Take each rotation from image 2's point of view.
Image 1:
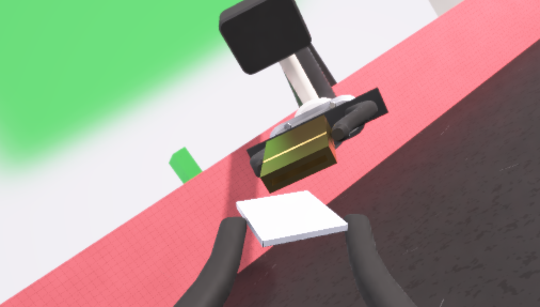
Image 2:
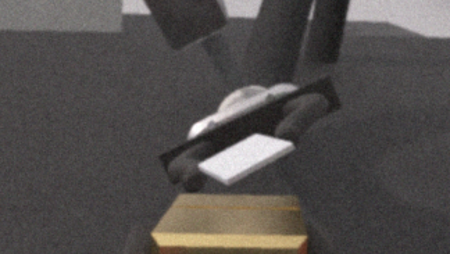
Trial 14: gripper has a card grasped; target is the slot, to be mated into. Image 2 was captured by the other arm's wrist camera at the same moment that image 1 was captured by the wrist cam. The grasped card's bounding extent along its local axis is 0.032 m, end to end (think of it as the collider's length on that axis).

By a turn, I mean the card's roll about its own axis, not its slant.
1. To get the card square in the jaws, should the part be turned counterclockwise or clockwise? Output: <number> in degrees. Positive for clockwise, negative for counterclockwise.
-2
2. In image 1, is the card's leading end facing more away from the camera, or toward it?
Away
